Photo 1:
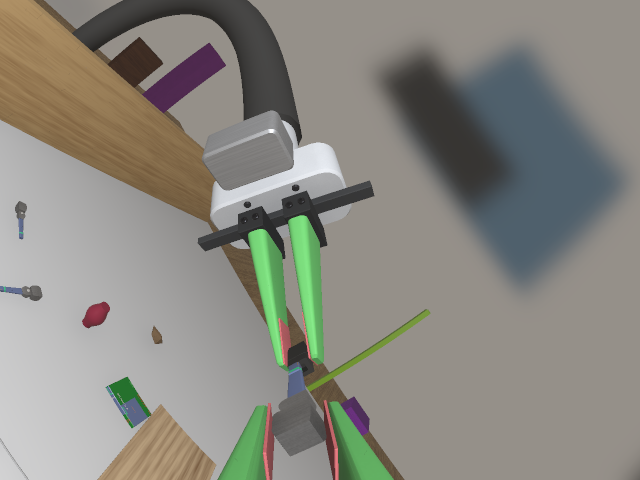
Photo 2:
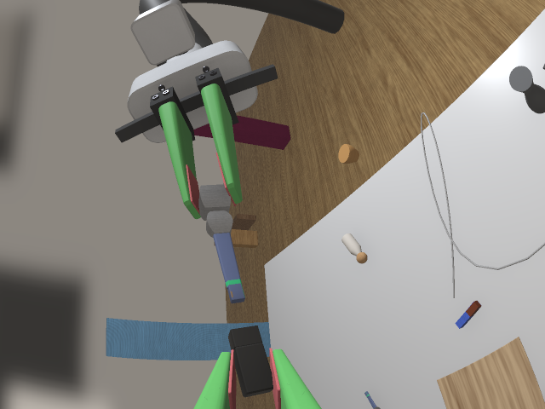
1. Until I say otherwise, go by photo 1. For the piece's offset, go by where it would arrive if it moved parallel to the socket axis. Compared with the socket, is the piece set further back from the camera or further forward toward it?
Further forward

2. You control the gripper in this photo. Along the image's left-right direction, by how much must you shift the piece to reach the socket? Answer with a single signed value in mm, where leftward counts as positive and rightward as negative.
-2.6 mm

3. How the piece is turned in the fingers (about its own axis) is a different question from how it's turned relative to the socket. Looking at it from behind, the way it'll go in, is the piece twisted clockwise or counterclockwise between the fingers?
counterclockwise

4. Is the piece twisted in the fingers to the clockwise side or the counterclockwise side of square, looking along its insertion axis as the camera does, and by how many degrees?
the counterclockwise side, 26 degrees

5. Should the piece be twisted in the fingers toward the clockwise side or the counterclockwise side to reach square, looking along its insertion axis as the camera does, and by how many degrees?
the clockwise side, 26 degrees

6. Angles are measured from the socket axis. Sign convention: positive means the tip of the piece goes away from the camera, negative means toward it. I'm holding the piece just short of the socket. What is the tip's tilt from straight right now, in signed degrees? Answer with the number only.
2

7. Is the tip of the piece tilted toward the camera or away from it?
away

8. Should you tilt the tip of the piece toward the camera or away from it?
toward
